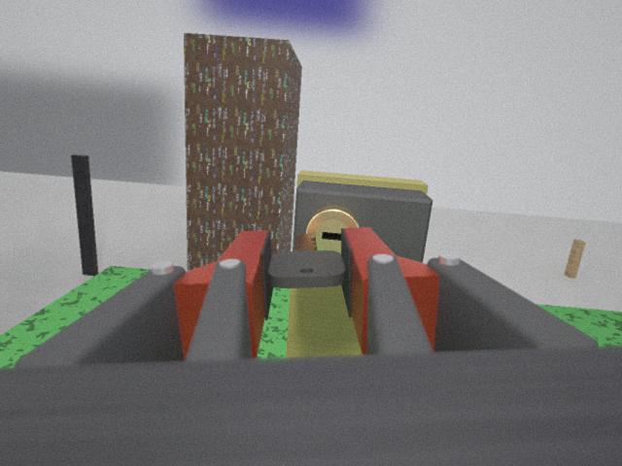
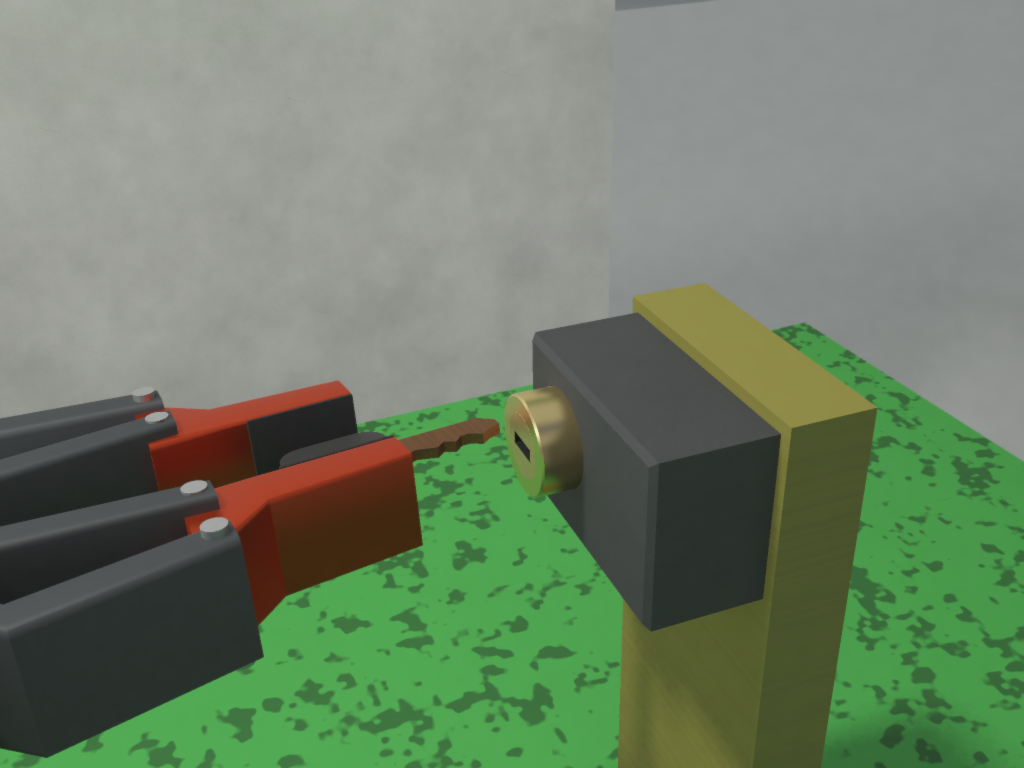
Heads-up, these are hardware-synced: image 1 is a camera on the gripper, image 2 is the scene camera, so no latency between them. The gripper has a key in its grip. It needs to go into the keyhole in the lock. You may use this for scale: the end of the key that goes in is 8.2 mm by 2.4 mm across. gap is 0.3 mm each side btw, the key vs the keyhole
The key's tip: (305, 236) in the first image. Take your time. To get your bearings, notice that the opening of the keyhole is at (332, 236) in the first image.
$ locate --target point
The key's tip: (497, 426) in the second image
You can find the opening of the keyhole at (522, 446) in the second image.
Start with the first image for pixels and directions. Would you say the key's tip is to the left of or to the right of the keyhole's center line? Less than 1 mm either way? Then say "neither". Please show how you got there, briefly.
Tip at (305, 236), keyhole at (332, 236)
Gap along the axis ≈ 1.6 mm
Pushed straight in, it lands at (306, 235)
Its miss has a component of 26.1 px to the left
Scale that way ≈ 2.49 px/mm
Offset = 26.1 / 2.49 = 10.5 mm
So: Left

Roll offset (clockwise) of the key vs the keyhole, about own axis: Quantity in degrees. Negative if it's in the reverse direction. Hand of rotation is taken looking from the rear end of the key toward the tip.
-6

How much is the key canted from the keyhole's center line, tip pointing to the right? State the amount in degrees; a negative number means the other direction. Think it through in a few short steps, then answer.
Tip at (305, 236)
30 mm back along its center line: (306, 263)
If it were straight, that would be at (296, 261)
The difference has a component of 10.2 px to the right
At about 3.09 px/mm, that's 10.2 / 3.09 = 3.3 mm
Its rear end leans asin(3.3 / 30) = 6° that way, so its tip points to the left
So: -6
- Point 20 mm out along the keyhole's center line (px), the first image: (330, 251)
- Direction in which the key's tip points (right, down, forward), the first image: [-0.02, -0.28, 0.96]
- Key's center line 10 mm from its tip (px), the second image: (454, 438)
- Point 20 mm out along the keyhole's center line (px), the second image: (429, 467)
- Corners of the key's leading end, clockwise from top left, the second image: (494, 418), (499, 423), (500, 433), (495, 429)
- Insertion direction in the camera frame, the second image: [0.93, -0.19, 0.31]
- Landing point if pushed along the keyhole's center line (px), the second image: (504, 424)

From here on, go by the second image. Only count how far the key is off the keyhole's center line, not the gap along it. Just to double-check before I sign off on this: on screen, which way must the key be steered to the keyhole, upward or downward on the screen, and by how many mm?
Downward, 5.3 mm

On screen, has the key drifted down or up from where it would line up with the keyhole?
Up
